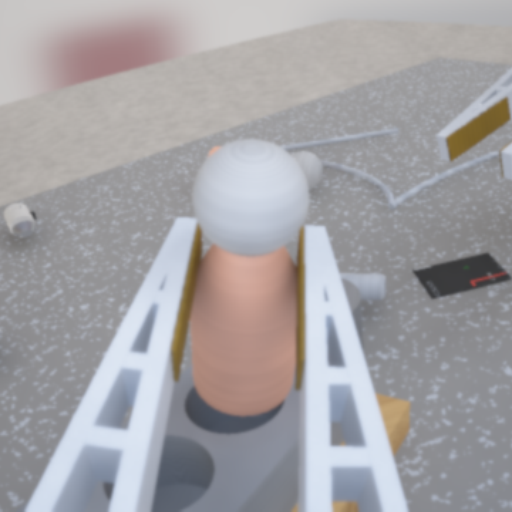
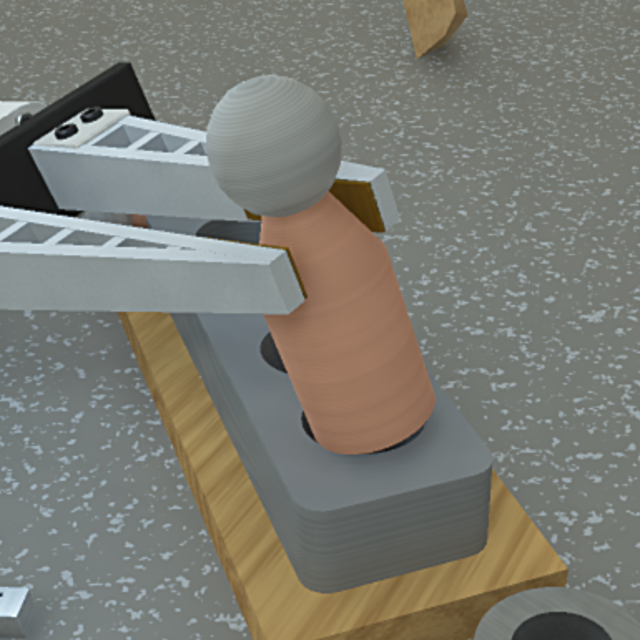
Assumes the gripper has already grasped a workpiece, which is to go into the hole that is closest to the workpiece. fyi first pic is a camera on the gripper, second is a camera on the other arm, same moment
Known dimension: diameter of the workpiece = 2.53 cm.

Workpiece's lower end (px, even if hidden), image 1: [243, 376]
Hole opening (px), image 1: [234, 398]
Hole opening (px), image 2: [363, 416]
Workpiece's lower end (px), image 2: [374, 415]
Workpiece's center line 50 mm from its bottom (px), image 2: [288, 185]
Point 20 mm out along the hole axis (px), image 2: [361, 331]
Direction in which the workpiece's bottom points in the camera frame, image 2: [0.28, 0.73, 0.62]
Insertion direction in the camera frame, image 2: [0.00, 0.76, 0.65]
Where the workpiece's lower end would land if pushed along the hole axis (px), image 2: [375, 430]
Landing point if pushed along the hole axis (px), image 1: [245, 386]

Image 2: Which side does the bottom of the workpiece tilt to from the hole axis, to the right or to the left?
Right

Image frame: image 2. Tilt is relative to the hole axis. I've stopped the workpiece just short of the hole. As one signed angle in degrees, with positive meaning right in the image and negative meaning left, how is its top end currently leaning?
-16°

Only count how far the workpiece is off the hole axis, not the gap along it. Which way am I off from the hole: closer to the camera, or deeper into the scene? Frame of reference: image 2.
Closer to the camera.

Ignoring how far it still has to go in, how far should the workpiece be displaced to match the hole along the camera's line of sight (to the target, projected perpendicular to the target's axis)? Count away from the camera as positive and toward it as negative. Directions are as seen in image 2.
+5 mm

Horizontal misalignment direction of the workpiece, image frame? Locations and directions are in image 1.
right

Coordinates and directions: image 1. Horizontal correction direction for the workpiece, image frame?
left

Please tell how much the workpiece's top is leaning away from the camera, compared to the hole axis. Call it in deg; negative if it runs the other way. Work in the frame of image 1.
-15

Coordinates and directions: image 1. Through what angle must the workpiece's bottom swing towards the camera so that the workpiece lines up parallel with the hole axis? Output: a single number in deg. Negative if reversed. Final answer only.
15
